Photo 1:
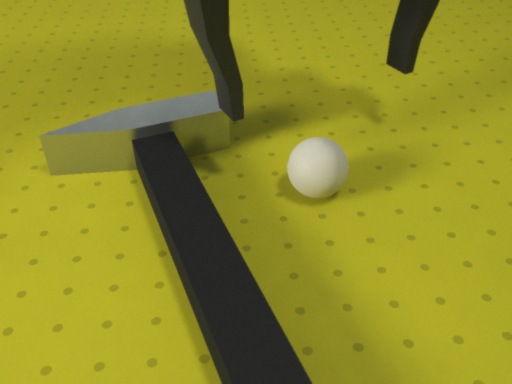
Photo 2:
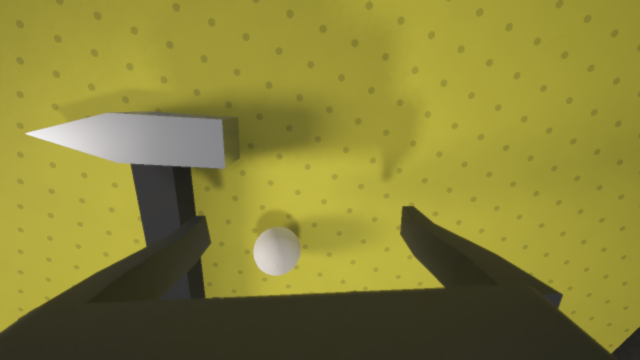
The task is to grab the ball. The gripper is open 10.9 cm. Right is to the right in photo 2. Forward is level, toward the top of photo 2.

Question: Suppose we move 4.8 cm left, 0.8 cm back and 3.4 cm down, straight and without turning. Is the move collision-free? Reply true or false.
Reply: false

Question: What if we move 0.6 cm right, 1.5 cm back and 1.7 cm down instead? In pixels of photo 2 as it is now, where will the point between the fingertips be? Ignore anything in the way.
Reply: (315, 232)

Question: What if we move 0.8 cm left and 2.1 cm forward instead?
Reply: (289, 189)
